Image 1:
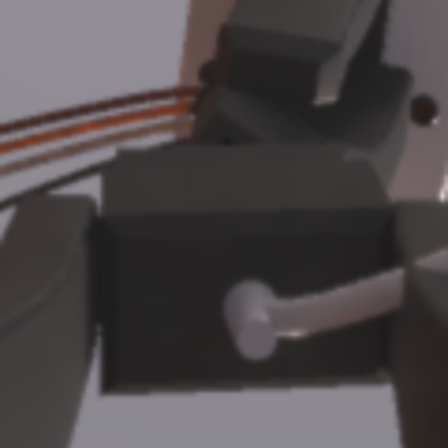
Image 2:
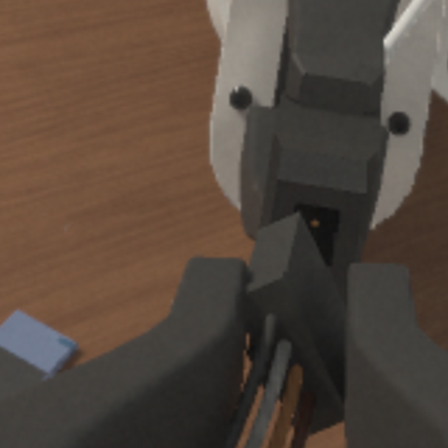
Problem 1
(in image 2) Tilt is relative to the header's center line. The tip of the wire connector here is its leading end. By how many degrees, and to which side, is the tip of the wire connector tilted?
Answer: 2° to the right
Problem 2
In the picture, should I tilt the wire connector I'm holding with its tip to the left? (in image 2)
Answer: Yes
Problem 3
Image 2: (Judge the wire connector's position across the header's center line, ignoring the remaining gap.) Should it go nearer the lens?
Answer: No
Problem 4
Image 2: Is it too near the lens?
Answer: Yes
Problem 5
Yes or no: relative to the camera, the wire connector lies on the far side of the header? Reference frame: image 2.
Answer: No
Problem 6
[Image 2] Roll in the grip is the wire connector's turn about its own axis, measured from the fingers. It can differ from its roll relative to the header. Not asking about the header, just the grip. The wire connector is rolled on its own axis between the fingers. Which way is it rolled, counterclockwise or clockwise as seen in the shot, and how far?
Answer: Counterclockwise, 27°
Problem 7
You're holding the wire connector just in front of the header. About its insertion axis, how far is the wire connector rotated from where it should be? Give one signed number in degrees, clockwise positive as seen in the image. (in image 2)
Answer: -35°
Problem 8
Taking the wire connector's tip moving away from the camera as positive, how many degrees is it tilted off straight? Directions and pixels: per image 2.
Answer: 6°
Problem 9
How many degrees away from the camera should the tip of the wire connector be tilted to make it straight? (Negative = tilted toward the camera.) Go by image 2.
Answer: -6°
